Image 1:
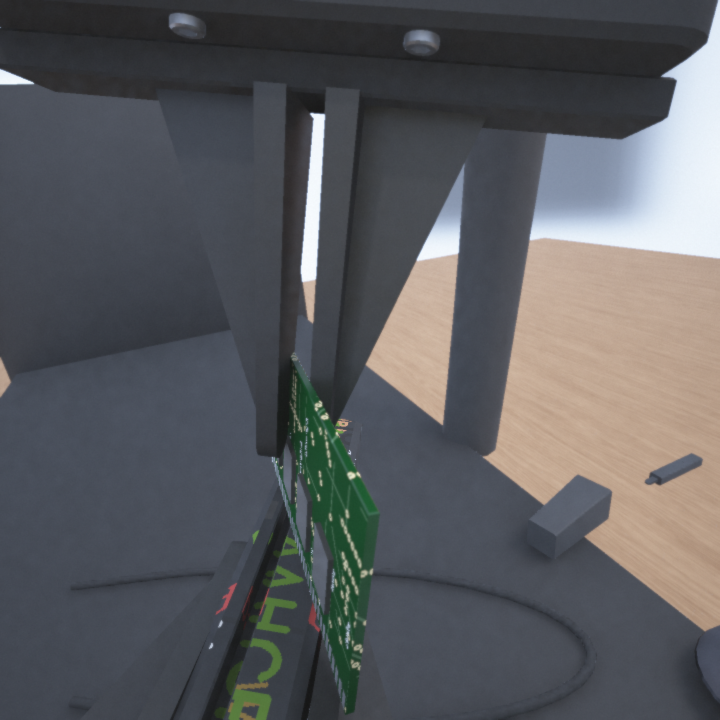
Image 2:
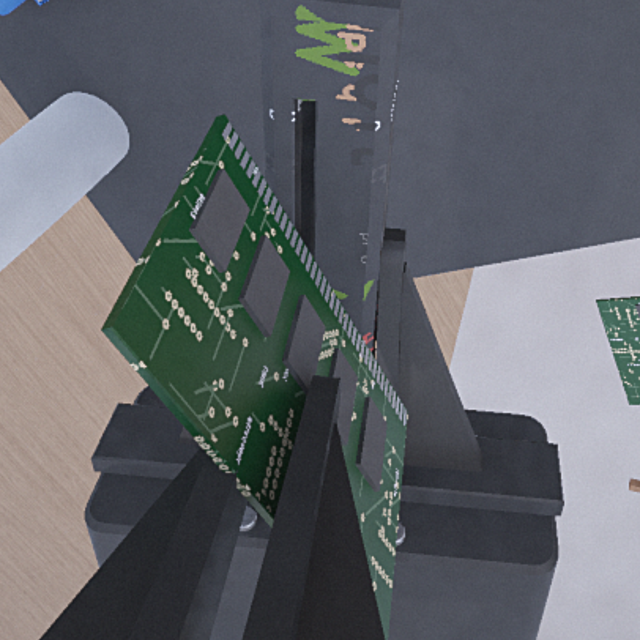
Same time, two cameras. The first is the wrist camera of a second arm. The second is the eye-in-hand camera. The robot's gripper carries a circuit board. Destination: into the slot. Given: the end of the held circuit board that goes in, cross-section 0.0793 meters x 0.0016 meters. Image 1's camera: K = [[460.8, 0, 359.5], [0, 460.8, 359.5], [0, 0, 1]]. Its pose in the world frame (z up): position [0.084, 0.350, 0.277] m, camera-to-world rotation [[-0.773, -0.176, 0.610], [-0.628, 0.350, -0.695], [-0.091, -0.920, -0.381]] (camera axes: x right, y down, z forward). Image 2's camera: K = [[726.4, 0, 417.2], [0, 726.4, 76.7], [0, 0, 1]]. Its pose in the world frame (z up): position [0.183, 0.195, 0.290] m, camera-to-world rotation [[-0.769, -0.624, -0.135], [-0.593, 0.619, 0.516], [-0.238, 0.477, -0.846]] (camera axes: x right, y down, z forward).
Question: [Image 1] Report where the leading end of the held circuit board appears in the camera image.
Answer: (296, 534)

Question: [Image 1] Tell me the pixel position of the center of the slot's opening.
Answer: (278, 537)

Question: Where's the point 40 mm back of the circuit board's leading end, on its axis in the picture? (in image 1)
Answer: (301, 383)

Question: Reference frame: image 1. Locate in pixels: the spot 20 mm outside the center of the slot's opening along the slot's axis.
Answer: (279, 467)

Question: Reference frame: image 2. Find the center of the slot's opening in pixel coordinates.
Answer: (303, 282)

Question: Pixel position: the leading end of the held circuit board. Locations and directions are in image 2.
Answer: (325, 283)

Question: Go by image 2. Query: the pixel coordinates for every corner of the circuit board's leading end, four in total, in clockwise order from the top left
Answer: (222, 124), (230, 121), (404, 405), (397, 407)

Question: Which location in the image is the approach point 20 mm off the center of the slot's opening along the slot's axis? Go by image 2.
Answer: (278, 375)

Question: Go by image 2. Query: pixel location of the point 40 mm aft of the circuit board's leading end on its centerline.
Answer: (273, 503)

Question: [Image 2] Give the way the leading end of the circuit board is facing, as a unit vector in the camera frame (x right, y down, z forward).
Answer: [0.07, -0.52, 0.85]

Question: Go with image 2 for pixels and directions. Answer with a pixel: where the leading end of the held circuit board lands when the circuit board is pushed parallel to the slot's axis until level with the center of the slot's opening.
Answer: (325, 281)

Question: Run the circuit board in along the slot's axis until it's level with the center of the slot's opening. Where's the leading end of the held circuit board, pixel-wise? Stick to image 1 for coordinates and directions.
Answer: (296, 536)

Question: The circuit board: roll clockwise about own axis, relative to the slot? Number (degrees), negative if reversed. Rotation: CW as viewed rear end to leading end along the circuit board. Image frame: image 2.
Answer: -26

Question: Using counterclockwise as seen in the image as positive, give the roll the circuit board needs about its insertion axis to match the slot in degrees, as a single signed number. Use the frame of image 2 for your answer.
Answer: -26

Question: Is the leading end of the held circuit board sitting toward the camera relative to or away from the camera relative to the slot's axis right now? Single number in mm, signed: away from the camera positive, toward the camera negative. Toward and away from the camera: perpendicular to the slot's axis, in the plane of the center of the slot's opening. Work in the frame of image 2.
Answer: -1.7

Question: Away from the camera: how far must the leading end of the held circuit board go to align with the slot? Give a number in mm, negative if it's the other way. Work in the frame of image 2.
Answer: 1.7

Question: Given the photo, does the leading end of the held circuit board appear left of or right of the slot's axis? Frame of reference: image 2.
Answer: Right

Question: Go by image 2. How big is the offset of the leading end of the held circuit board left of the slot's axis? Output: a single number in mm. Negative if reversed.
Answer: -3.9

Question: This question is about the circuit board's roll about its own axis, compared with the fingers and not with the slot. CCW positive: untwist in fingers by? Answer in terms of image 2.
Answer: -26°

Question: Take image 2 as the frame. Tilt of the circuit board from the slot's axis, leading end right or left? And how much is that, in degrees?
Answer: 0 deg

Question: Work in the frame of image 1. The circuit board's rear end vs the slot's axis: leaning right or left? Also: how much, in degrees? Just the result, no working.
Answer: 0 deg

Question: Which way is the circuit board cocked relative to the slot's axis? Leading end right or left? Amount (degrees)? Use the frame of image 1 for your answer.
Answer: 0 deg
